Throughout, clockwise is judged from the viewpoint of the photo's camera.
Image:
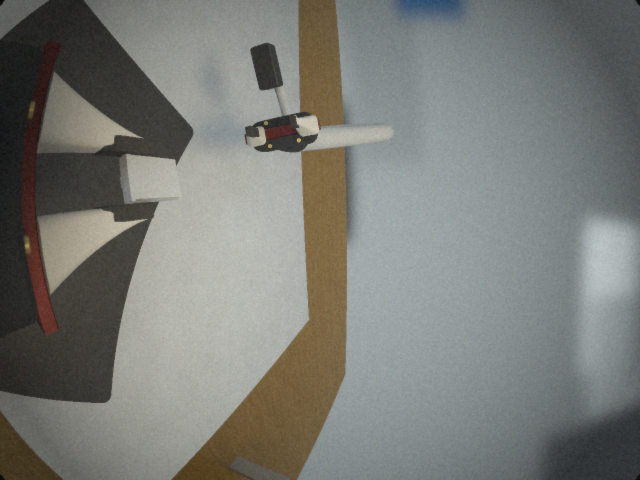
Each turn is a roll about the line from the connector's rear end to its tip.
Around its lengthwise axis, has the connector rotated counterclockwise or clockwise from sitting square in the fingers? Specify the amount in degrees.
14° counterclockwise
